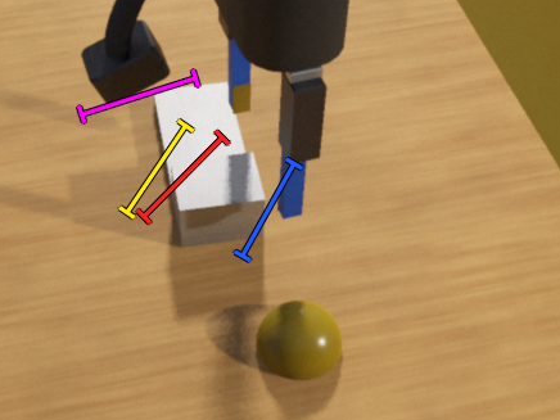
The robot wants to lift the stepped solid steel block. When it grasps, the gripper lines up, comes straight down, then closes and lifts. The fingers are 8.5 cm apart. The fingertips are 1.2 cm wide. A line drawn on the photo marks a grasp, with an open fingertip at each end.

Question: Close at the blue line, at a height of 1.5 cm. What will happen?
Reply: It slips out as the fingers close.
